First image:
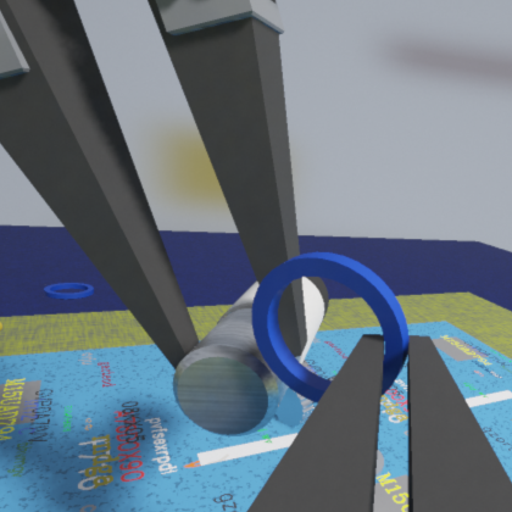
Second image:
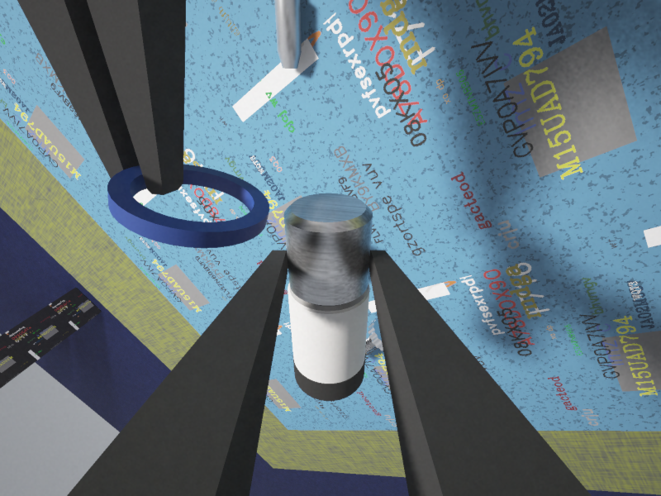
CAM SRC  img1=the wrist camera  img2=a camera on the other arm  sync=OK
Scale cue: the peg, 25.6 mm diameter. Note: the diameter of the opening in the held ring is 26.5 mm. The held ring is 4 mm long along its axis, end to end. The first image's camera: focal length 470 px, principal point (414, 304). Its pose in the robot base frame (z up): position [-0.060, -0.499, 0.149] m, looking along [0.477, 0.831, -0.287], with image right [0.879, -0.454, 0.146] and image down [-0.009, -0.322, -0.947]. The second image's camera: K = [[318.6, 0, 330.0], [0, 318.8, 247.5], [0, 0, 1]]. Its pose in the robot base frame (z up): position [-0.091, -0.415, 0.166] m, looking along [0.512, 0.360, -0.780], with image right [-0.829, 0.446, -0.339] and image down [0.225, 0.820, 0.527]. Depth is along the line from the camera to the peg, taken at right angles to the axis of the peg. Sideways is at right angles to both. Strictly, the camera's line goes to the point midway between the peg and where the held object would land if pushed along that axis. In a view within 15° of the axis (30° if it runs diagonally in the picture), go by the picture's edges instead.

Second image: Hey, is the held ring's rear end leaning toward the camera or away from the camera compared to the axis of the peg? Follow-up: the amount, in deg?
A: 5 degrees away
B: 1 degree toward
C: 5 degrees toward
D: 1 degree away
C
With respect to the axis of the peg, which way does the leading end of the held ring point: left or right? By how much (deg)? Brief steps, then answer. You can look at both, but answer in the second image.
Leading end at (195, 208)
10 mm back along its center line: (198, 168)
If it were straight, that would be at (185, 166)
The difference has a component of 13.3 px right
At about 4.71 px/mm, that's 13.3 / 4.71 = 2.8 mm
Its rear end leans asin(2.8 / 10) = 16° that way, so its leading end points left
Answer: 16 degrees left
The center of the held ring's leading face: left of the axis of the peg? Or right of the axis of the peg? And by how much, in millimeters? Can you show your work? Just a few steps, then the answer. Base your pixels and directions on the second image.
Leading end at (195, 208), peg at (328, 206)
Gap along the axis ≈ 5.3 mm
Pushed straight on, it lands at (199, 228)
Its miss has a component of 129.5 px left
Scale that way ≈ 3.8 px/mm
Offset = 129.5 / 3.8 = 34.1 mm
Answer: 34.1 mm left
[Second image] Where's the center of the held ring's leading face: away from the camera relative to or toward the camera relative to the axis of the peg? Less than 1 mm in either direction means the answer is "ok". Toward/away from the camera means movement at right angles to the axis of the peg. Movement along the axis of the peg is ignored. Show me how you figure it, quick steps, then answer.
The second image: leading end at (195, 208), peg at (328, 206)
The first image: leading end at (332, 329), peg at (223, 397)
Let g be the gap along the axis, d the offset away from the second image's camera, and s the offset to the right in the second image
s ≈ -34.1 mm
In the second image it looks -0.3 mm out along the axis: 0.93 g + 0.37 d + 0.08 s = -0.3
In the first image it looks 10.6 mm across the axis (right is positive): 0.87 d - 0.49 s = 10.6
Solving: g = 5.4 mm, d = -7.0 mm
Answer: Toward
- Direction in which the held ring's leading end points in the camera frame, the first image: [0.29, -0.38, 0.88]
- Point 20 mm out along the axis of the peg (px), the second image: (327, 133)
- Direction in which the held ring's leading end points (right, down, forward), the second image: [-0.29, 0.82, 0.49]
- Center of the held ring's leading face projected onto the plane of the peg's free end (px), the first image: (336, 319)
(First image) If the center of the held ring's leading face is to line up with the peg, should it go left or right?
Left
